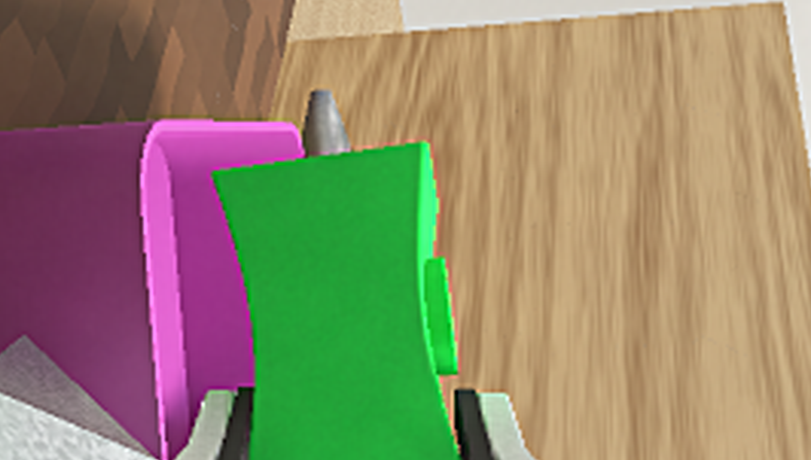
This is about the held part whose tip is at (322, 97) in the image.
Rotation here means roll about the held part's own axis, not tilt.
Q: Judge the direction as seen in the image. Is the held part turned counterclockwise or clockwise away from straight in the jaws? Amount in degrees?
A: 6° counterclockwise

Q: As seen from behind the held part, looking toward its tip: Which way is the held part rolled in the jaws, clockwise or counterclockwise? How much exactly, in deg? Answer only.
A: 6° counterclockwise
